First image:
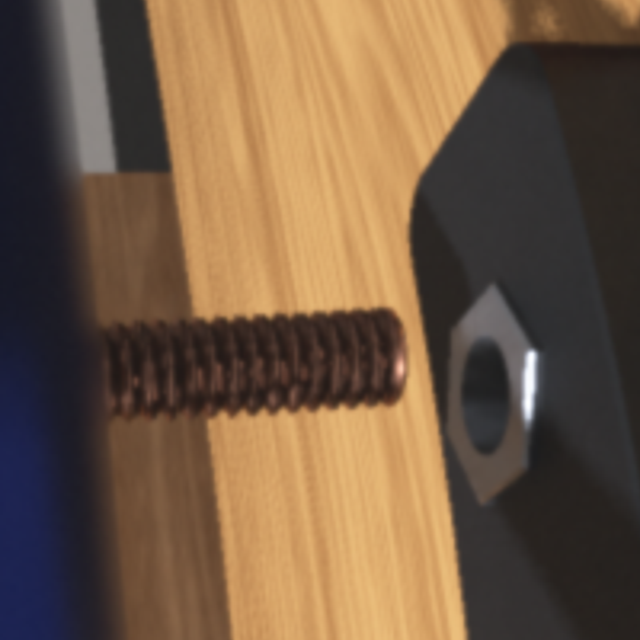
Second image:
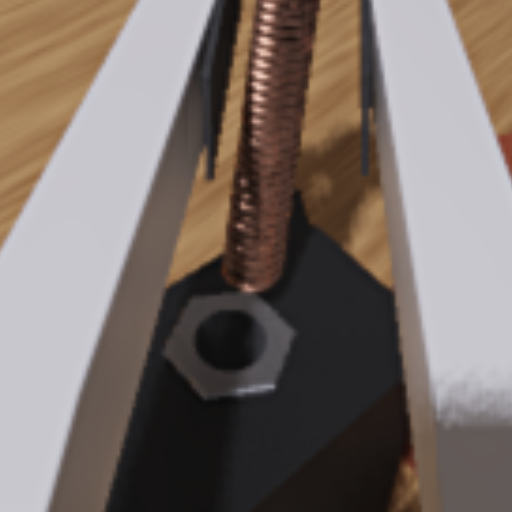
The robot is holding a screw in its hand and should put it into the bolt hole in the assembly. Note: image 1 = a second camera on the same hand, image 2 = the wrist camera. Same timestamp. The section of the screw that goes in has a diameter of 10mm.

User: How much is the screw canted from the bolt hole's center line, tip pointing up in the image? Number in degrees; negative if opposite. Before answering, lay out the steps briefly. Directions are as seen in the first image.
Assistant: Tip at (392, 356)
20 mm back along its center line: (191, 368)
If it were straight, that would be at (192, 361)
The difference has a component of 6.7 px down in the image
At about 10.71 px/mm, that's 6.7 / 10.71 = 0.6 mm
Its tail end leans asin(0.6 / 20) = 2° that way, so its tip points up in the image
=> 2
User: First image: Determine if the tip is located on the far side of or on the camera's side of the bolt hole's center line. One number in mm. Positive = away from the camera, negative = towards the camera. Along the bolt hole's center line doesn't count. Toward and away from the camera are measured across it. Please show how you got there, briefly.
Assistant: The first image: tip at (392, 356), bolt hole at (485, 395)
The second image: tip at (251, 269), bolt hole at (230, 339)
Let g be the gap along the axis, d the offset away from the first image's camera, and s the offset downward in the first image
s ≈ -4.1 mm
In the first image it looks 9.0 mm out along the axis: 0.91 g + 0.42 d + 0.01 s = 9.0
In the second image it looks 1.3 mm across the axis (right is positive): -0.46 d - 0.89 s = 1.3
Solving: g = 7.6 mm, d = 5.1 mm
=> 5.1
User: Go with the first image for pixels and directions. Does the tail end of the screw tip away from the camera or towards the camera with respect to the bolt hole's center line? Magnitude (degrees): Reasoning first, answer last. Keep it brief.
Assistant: Tip at (392, 356)
20 mm back along its center line: (191, 368)
If it were straight, that would be at (192, 361)
The difference has a component of 1.1 px away from the camera
At about 2.46 px/mm, that's 1.1 / 2.46 = 0.4 mm
Its tail end leans asin(0.4 / 20) = 1° that way, so its tip points towards the camera
=> 1 degree away
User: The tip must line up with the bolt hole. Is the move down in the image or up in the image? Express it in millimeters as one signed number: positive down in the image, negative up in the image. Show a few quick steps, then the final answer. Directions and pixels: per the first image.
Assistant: Tip at (392, 356), bolt hole at (485, 395)
Gap along the axis ≈ 7.5 mm
Pushed straight in, it lands at (462, 353)
Its miss has a component of 42.8 px up in the image
Scale that way ≈ 10.46 px/mm
Offset = 42.8 / 10.46 = 4.1 mm
=> 4.1
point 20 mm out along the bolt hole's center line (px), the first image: (285, 404)
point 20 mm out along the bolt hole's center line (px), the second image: (249, 235)
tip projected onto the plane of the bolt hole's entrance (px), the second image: (244, 306)
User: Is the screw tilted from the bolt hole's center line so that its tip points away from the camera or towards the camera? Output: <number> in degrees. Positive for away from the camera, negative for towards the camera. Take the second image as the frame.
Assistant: 0
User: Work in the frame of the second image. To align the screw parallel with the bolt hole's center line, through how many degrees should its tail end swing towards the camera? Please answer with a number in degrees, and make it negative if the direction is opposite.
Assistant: 0
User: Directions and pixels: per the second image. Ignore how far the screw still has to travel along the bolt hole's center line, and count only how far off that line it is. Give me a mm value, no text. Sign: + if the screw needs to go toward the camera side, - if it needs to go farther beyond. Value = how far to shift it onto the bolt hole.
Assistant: 6.5
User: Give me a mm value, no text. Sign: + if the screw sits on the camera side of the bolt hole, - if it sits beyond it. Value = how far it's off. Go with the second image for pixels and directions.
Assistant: -6.5
